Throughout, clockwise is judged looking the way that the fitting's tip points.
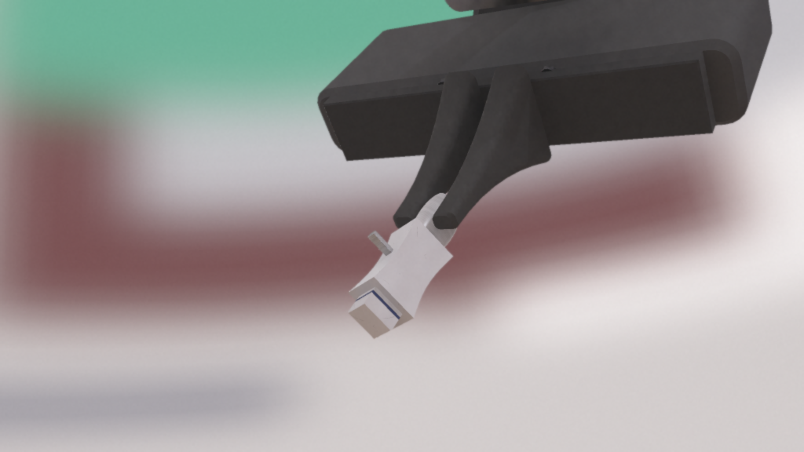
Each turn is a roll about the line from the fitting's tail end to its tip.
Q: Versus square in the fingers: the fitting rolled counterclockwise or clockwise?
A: Clockwise
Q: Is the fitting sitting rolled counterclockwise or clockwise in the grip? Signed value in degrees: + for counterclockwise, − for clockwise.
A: -27
